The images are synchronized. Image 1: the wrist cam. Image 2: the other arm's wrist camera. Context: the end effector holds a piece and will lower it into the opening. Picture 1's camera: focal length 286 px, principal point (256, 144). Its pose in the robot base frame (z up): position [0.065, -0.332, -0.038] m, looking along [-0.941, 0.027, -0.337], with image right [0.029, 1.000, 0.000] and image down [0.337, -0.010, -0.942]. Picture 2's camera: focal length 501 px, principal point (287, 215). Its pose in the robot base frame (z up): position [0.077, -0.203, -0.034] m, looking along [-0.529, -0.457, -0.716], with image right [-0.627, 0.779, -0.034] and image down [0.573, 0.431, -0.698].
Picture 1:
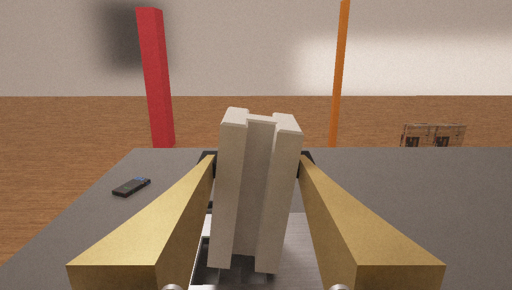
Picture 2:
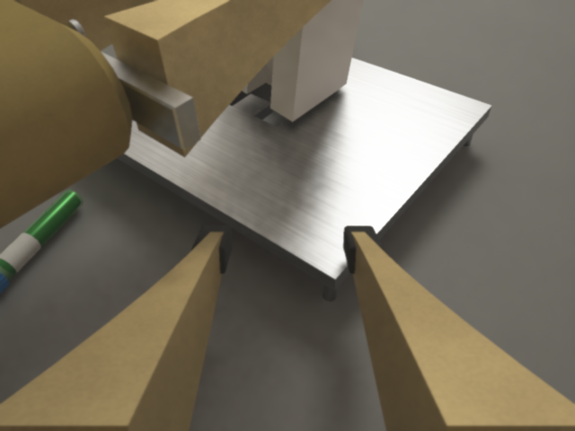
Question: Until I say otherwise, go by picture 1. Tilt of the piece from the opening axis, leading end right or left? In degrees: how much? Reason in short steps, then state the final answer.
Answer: Leading end at (243, 248)
50 mm back along its center line: (253, 175)
If it were straight, that would be at (242, 175)
The difference has a component of 11.6 px right
At about 1.77 px/mm, that's 11.6 / 1.77 = 6.6 mm
Its tail end leans asin(6.6 / 50) = 8° that way, so its leading end points left
So: 8° left
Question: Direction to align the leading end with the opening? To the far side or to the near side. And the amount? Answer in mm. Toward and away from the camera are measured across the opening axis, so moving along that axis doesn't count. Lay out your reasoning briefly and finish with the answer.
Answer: Picture 1: leading end at (243, 248), opening at (230, 257)
Picture 2: leading end at (287, 84), opening at (271, 89)
Let g be the gap along the axis, d the offset away from picture 1's camera, and s the offset to the right in picture 1
s ≈ 8.0 mm
In picture 1 it looks 4.4 mm out along the axis: 0.76 g + 0.65 d - 0.02 s = 4.4
In picture 2 it looks 7.6 mm across the axis (right is positive): 0.63 d + 0.78 s = 7.6
Solving: g = 4.2 mm, d = 2.2 mm
So: 2.2 mm to the near side
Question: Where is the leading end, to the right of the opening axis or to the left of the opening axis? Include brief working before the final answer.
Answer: Leading end at (243, 248), opening at (230, 257)
Gap along the axis ≈ 4.1 mm
Pushed straight in, it lands at (243, 254)
Its miss has a component of 12.9 px right
Scale that way ≈ 1.61 px/mm
Offset = 12.9 / 1.61 = 8.0 mm
So: Right
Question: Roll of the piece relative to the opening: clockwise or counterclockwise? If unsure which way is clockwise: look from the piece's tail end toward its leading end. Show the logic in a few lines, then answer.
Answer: Across its leading end, its midline runs from (213, 245) to (273, 251)
Matched to the opening, that would run from (213, 245) to (272, 251)
So it's rolled about 2° clockwise
So: Clockwise
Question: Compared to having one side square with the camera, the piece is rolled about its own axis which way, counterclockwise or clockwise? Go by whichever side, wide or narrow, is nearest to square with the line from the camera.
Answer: Counterclockwise
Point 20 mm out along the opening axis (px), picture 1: (229, 229)
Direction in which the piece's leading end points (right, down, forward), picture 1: [-0.13, 0.94, 0.32]
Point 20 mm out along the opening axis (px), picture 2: (268, 50)
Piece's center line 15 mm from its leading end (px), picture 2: (289, 56)
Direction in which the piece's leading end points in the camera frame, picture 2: [-0.08, 0.64, 0.76]
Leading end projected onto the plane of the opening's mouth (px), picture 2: (287, 92)
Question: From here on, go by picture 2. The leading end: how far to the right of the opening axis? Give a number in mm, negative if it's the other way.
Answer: +7.7
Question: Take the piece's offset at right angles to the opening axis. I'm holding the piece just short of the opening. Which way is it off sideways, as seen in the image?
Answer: Right.
